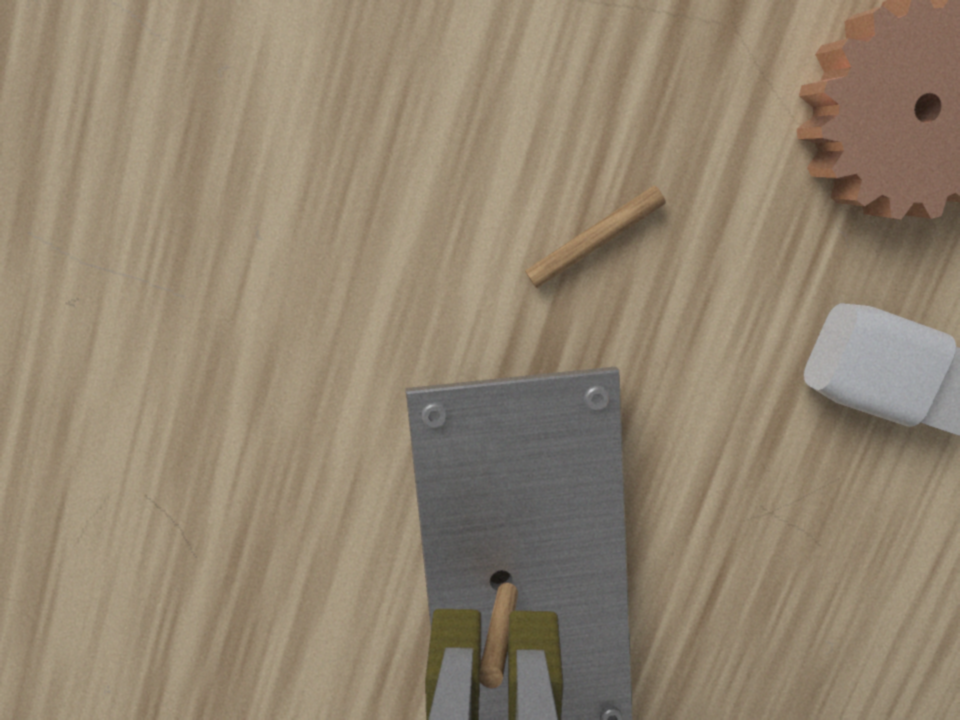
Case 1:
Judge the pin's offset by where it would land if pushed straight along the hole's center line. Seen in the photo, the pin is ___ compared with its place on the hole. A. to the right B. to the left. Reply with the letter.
A
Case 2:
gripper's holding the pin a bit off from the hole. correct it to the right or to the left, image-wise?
to the left
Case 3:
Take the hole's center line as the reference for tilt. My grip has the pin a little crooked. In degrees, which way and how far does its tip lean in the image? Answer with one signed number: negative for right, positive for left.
-12°
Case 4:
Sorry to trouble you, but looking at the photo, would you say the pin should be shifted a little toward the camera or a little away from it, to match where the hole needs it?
toward
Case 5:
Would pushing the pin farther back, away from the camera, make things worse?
Yes
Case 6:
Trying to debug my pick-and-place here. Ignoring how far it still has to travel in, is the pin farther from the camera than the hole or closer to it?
Farther
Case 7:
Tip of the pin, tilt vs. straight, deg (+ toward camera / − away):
-5°
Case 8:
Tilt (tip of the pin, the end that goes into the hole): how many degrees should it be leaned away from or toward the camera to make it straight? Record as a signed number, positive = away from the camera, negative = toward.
-5°
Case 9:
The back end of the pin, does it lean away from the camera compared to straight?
No
